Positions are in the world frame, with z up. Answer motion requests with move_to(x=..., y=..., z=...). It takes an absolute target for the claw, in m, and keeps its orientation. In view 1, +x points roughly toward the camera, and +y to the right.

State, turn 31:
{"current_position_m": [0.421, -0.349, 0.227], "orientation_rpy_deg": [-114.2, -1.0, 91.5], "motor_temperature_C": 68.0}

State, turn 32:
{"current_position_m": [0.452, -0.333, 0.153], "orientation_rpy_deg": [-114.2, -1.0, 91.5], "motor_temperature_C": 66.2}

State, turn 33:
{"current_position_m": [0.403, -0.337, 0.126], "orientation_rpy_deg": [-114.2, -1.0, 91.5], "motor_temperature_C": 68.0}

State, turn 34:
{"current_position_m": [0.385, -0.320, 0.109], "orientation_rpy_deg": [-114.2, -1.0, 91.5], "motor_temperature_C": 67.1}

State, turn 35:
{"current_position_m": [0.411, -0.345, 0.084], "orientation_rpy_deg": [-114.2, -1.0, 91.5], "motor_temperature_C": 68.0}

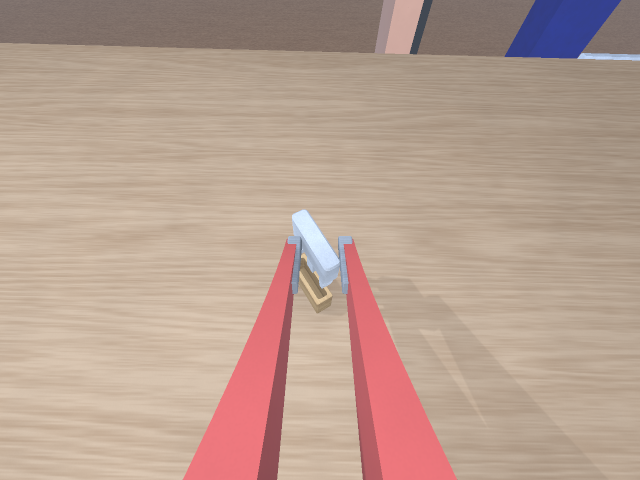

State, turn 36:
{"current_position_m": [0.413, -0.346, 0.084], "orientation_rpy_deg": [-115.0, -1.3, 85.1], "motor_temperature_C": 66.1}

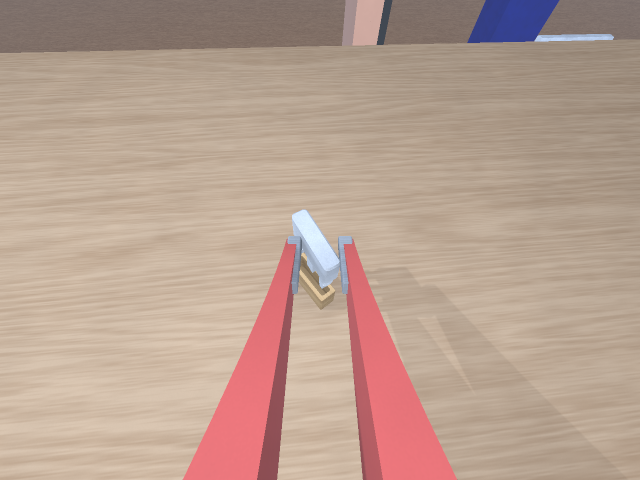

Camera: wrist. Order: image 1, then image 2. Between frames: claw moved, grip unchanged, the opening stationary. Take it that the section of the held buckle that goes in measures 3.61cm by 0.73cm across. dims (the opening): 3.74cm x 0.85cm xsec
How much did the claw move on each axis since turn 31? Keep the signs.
[-0.008, 0.003, -0.143]

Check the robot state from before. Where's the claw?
[0.413, -0.346, 0.084]
